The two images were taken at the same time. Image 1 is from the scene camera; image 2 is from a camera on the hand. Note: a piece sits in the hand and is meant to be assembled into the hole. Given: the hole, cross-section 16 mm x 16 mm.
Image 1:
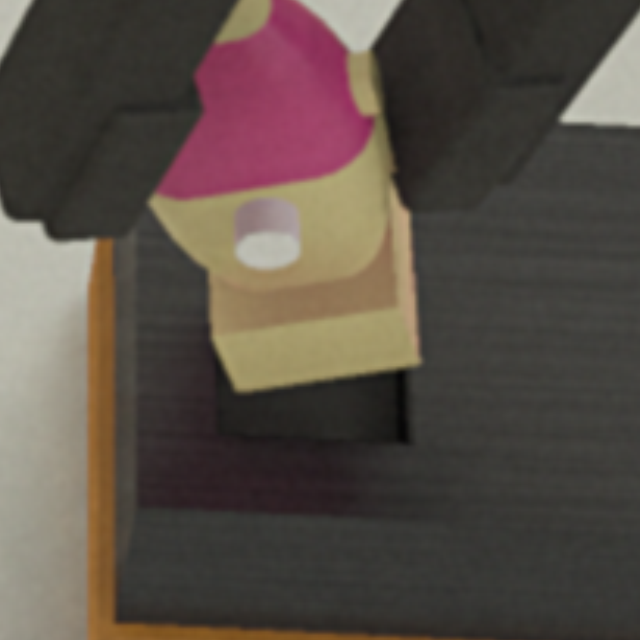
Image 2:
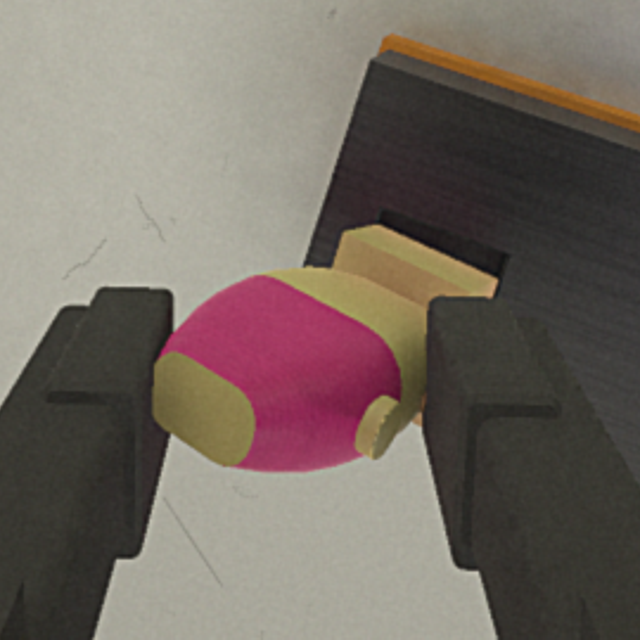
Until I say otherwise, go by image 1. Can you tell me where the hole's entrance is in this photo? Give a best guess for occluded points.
(313, 354)

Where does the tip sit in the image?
(325, 304)

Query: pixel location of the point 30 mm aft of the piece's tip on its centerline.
(242, 103)

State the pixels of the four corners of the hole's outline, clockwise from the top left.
(219, 271), (402, 280), (409, 440), (221, 431)

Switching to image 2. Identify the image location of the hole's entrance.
(423, 292)

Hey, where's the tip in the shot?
(418, 312)

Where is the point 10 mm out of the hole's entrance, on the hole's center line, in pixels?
(416, 320)

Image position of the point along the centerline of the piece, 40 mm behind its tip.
(217, 400)

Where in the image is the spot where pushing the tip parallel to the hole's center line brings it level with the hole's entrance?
(423, 290)

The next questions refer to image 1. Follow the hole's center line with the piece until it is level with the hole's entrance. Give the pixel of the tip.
(312, 352)

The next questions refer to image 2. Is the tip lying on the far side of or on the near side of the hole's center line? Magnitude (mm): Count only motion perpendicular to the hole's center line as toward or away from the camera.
near side, 0.2 mm

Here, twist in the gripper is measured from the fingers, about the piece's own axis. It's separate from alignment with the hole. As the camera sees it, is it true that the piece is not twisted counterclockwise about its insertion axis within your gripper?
Yes

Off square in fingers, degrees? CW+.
+18°

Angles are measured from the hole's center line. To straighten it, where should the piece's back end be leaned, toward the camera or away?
It should be leaned away from the camera.

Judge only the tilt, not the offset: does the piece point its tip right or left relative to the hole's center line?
right
